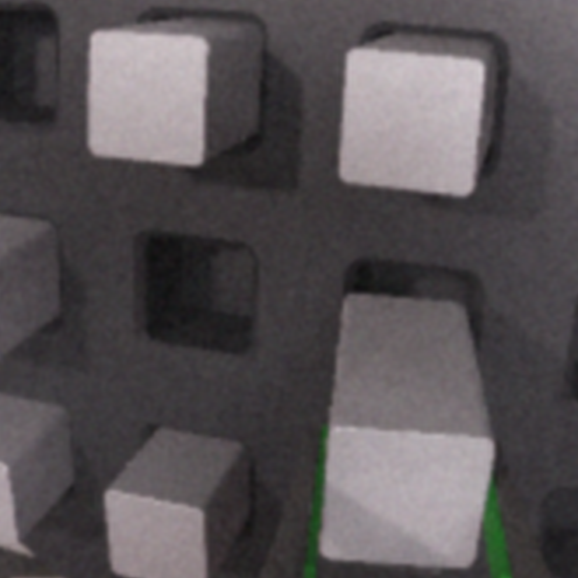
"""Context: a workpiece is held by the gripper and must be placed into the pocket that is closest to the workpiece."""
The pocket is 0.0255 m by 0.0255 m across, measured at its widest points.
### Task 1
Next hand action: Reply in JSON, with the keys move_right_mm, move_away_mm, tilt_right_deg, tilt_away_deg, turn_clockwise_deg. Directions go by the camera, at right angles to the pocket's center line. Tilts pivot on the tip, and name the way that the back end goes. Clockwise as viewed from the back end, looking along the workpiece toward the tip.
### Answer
{"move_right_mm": 0.2, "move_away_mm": 1.3, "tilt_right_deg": -10, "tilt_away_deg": 2, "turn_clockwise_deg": -1}
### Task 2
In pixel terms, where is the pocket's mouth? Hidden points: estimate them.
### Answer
x=410, y=329
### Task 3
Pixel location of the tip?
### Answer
x=399, y=353
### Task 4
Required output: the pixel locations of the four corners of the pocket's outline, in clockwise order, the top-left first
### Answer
x=353, y=264, x=477, y=280, x=464, y=392, x=346, y=376
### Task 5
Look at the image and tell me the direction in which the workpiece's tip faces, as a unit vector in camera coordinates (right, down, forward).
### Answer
[-0.01, -0.30, 0.95]
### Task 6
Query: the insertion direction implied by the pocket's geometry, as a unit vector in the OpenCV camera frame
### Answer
[0.16, -0.27, 0.95]
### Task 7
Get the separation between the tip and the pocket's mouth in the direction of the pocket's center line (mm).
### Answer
15
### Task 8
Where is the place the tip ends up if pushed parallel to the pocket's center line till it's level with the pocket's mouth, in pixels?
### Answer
x=411, y=324
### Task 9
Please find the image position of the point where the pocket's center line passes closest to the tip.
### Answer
x=398, y=359
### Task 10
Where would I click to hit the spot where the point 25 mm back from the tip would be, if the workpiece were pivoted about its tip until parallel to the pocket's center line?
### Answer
x=376, y=411
